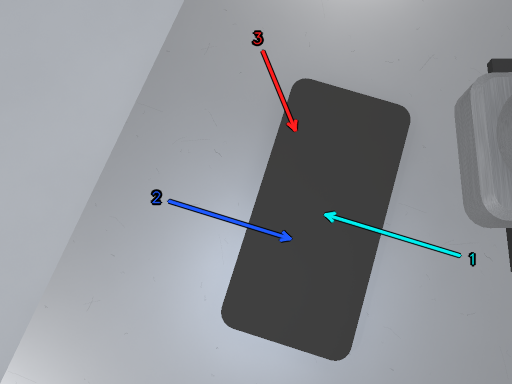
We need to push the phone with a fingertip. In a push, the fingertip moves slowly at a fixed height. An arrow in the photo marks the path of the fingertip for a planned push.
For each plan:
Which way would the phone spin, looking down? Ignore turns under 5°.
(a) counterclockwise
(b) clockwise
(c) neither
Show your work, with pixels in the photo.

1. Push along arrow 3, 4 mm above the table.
Center of mass: (318, 212)
Path: (263, 51) to (295, 129)
Looking along the push, its line passes 5 mm left of the center of mass.
Pushing on the left turns it clockwise.
Answer: b
